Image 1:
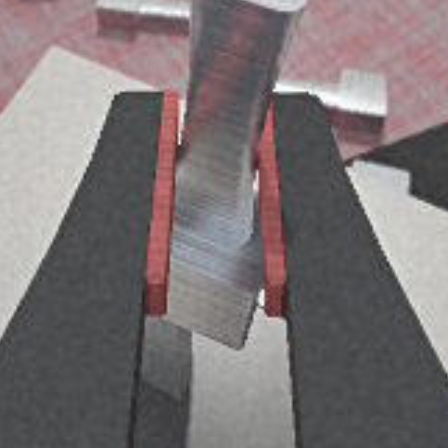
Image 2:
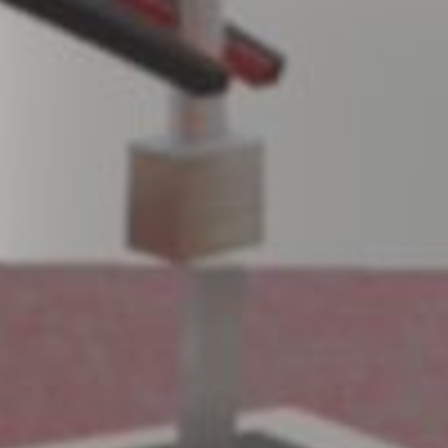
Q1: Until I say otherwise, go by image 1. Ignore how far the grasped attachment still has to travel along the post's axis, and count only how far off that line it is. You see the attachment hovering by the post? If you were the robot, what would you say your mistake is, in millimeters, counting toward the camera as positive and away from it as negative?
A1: +1 mm
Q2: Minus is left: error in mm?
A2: 5 mm
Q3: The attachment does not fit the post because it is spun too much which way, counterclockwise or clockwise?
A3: counterclockwise
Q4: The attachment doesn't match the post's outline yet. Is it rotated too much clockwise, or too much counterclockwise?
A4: It's rotated too much counterclockwise.
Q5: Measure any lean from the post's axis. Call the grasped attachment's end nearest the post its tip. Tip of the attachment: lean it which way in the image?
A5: Right
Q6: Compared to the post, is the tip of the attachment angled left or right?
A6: Left.
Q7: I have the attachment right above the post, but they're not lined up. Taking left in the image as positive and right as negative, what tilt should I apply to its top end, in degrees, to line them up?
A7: 5.1°
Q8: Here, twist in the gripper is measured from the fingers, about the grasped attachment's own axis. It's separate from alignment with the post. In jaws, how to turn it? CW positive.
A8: -19.4°
